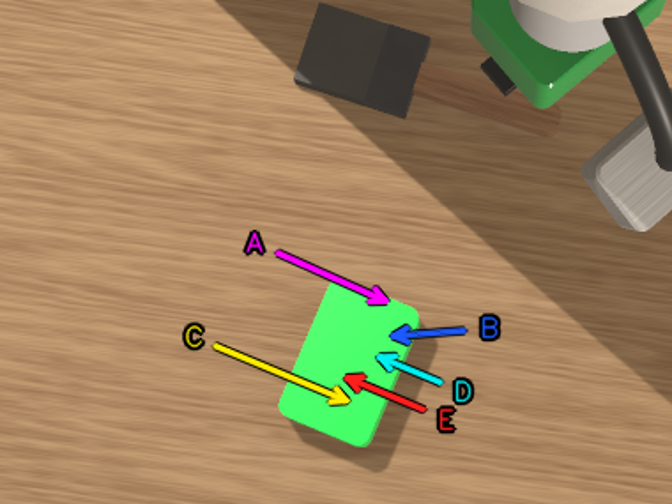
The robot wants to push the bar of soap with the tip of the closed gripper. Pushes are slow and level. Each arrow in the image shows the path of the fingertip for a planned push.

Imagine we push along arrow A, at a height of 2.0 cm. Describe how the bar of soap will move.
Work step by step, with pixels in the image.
The push goes from (278, 253) to (385, 300).
In the image, it goes mostly right.
The center of mass is at (350, 364).
The push's line passes above the center of mass.
Pushing right, above the center of mass, turns it clockwise.
Answer: It slides, and turns clockwise by about 30° (seen from above).
